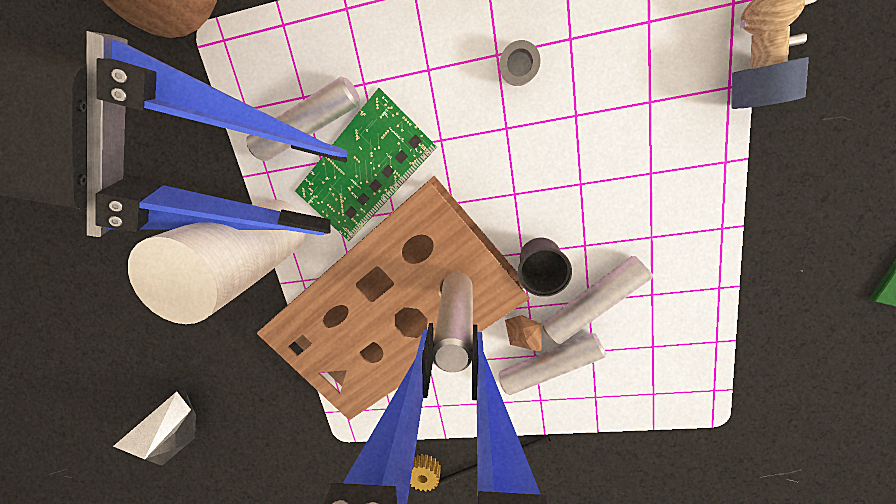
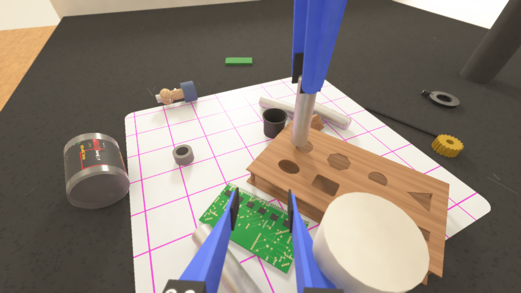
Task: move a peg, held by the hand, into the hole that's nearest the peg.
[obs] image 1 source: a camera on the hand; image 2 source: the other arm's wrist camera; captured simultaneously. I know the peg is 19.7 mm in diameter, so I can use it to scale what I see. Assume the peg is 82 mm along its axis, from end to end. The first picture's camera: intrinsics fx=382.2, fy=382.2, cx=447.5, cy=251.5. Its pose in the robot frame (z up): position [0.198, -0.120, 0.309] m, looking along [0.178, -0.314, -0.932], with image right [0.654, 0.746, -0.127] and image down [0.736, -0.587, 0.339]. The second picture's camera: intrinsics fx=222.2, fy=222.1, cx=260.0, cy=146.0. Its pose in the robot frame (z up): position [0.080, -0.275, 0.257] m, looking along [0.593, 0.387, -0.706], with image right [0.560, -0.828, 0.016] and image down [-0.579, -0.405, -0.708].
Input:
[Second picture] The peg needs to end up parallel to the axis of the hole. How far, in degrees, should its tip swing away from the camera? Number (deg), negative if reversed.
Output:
4
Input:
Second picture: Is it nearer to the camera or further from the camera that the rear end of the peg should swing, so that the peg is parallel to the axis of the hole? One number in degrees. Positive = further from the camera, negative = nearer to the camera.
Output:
-4
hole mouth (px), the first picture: (454, 290)
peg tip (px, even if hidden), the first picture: (457, 284)
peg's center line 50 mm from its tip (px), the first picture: (454, 323)
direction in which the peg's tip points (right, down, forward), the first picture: [0.06, -0.35, 0.93]
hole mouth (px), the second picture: (304, 146)
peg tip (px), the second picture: (298, 142)
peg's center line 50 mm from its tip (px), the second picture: (304, 105)
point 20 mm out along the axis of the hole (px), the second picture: (307, 133)
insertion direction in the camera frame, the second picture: [-0.02, 0.71, 0.71]
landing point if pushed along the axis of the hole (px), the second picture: (297, 145)
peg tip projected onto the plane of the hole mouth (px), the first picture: (458, 280)
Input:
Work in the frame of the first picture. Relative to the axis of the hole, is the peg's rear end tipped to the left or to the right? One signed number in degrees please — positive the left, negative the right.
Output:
-4
